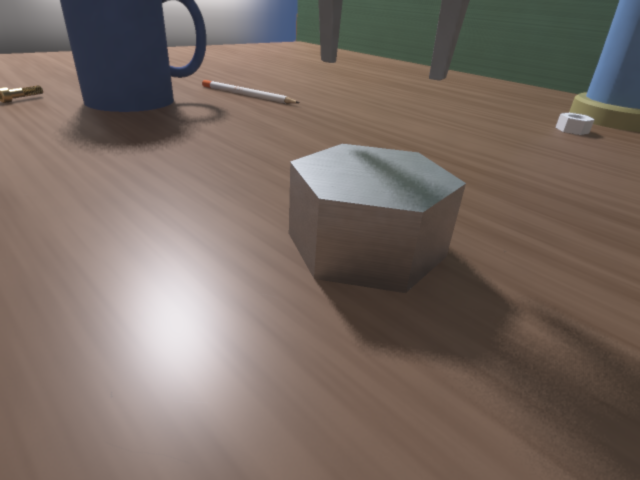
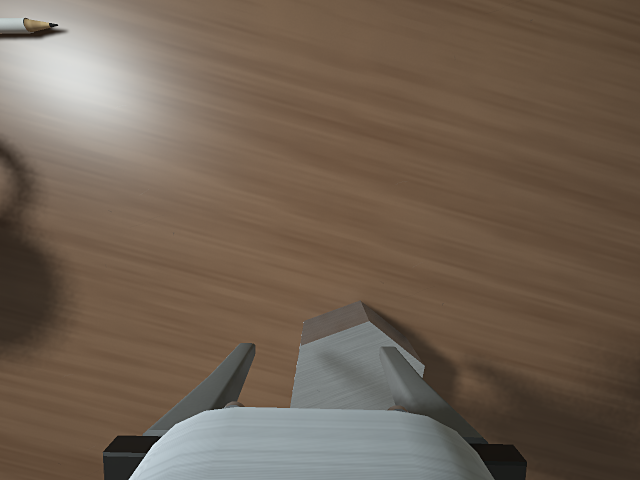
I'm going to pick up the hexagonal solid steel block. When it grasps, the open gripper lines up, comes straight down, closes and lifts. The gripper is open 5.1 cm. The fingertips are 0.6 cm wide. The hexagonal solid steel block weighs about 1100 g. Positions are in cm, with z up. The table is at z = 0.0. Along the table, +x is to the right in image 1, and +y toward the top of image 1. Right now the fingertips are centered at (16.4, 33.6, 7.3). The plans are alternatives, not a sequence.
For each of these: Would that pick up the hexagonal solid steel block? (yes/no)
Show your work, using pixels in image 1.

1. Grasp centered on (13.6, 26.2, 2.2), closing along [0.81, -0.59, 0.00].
Open fingertips: (267, 214) and (371, 259)
Their height above the table: 2.2 cm
Way in: clear.
The fingers overlap it by 1.6 cm from their tips.
They only catch its edge, so the first finger pushes it aside.
Answer: no

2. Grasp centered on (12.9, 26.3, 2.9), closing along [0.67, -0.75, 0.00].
Open fingertips: (259, 194) and (343, 246)
Their height above the table: 2.9 cm
Way in: clear.
Between the pads: nothing. They close 0.4 cm to the side of it.
Answer: no
